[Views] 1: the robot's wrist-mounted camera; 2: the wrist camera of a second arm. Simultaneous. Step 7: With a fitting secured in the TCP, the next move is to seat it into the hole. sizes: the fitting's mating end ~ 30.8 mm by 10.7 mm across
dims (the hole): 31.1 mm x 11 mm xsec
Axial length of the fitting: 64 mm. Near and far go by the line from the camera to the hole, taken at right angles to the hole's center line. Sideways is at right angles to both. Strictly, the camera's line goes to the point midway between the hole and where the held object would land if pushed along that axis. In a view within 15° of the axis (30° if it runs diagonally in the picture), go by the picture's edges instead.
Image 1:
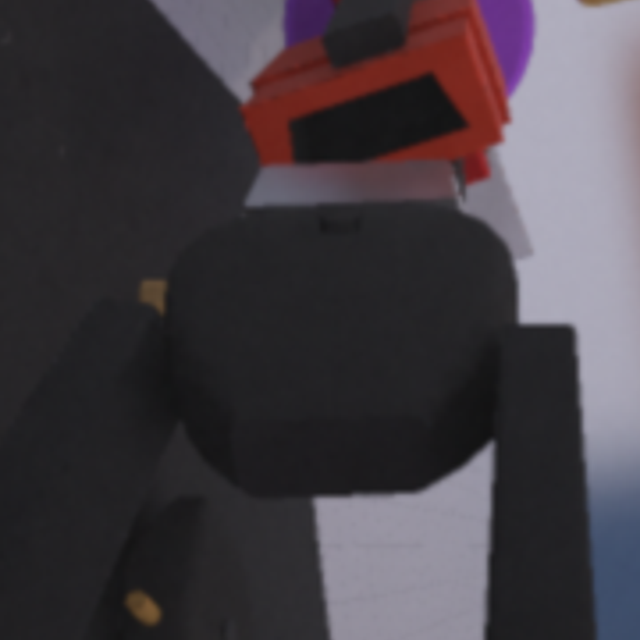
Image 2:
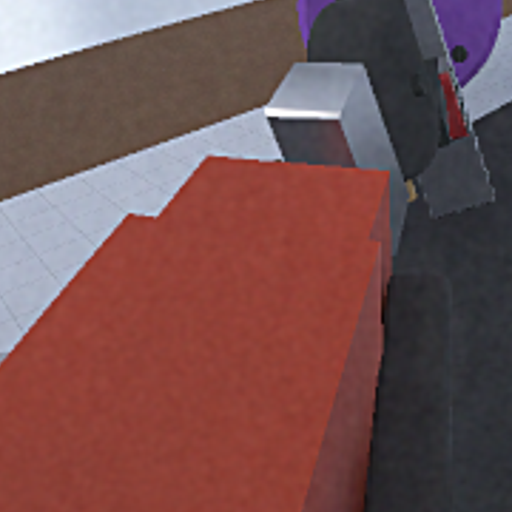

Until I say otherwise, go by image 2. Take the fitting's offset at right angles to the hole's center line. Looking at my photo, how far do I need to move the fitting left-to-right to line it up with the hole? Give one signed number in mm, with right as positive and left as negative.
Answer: +3 mm
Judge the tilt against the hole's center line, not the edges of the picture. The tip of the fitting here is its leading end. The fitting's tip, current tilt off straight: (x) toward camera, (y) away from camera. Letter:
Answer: y
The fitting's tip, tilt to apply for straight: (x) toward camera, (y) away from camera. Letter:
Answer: x
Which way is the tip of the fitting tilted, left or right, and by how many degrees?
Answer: Right, 2 degrees
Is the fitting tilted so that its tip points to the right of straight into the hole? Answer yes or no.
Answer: yes
